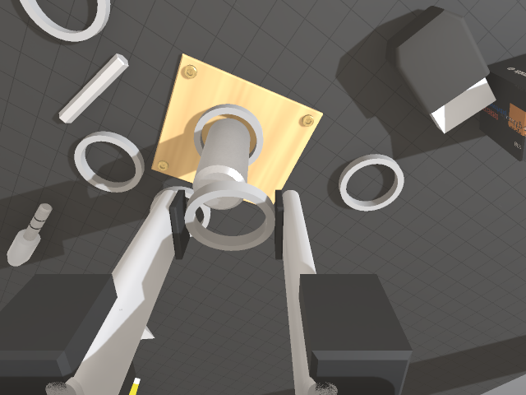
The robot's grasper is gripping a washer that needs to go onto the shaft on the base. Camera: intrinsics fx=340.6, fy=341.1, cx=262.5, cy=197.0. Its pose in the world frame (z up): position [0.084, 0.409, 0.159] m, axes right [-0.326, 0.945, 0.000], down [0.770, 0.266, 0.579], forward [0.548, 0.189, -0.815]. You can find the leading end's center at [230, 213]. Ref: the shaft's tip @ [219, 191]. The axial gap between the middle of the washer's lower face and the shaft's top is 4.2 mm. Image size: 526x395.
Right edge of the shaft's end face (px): [241, 194]
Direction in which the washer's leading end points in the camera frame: [-0.02, -0.69, 0.72]
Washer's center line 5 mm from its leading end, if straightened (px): [229, 221]
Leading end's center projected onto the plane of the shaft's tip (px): [231, 206]
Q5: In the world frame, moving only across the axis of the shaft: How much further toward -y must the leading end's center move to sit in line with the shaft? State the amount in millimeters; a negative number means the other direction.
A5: 6.6
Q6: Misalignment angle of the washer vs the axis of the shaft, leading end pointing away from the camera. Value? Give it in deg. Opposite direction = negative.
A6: -8.0
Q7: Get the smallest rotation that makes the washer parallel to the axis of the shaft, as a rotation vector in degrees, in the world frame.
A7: [4, -8, 0]
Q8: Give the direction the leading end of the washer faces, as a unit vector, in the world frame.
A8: [-0.13, -0.06, -0.99]
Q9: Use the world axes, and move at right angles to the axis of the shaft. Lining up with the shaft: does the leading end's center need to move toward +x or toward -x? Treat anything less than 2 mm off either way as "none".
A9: -x
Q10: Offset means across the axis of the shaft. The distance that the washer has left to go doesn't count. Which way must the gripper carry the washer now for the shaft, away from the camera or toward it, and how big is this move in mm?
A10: Toward the camera, 6.4 mm.
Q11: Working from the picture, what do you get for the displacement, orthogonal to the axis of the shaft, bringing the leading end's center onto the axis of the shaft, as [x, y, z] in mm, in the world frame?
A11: [-5.5, -6.6, 0.0]
